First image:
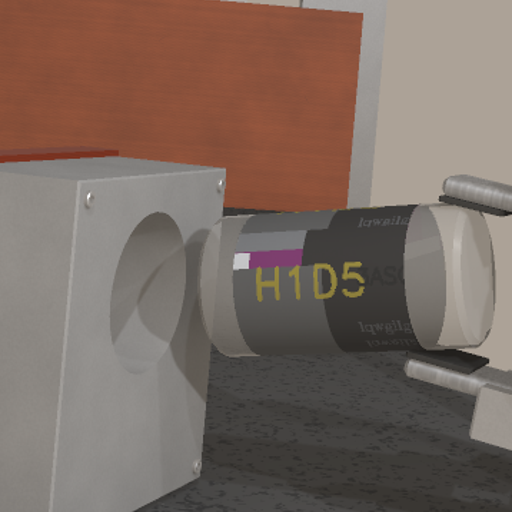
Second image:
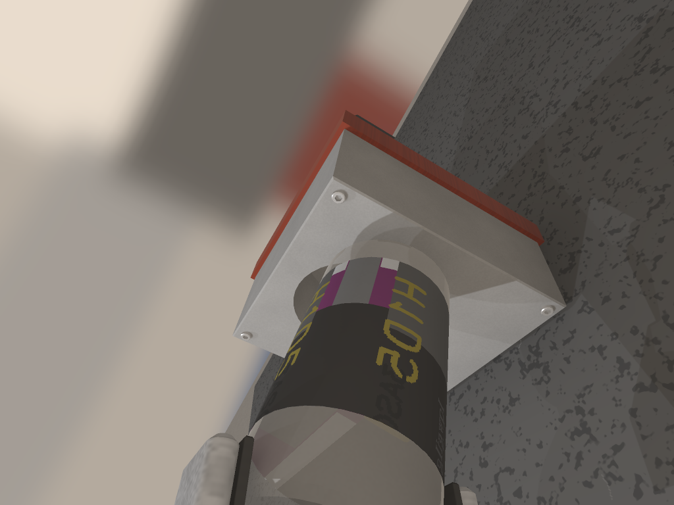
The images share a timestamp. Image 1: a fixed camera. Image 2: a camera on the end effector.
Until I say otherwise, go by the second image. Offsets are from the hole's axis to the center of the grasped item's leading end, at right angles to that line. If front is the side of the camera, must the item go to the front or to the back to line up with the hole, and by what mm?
To the back, 24.8 mm.
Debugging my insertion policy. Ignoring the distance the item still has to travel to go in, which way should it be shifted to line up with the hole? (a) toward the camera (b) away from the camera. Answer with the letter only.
b
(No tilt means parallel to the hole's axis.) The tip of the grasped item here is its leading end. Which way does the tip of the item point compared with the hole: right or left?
Right
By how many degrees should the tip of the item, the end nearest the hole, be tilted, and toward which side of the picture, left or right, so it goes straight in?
8° to the left
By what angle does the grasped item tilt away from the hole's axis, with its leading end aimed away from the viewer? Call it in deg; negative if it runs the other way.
5
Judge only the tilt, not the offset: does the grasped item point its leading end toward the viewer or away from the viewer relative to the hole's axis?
Away
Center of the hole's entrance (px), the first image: (149, 292)
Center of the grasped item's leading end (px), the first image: (224, 286)
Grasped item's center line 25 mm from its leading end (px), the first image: (294, 282)
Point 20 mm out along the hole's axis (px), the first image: (206, 300)
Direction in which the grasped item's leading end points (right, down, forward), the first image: [-0.96, 0.09, 0.28]
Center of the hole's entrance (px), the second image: (351, 308)
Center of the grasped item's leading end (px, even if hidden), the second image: (385, 290)
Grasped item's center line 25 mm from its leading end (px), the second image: (373, 337)
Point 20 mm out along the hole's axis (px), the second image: (347, 344)
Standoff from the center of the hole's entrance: 13.4 mm
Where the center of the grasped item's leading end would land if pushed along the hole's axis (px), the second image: (385, 267)
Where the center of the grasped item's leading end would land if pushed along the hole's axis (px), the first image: (188, 281)
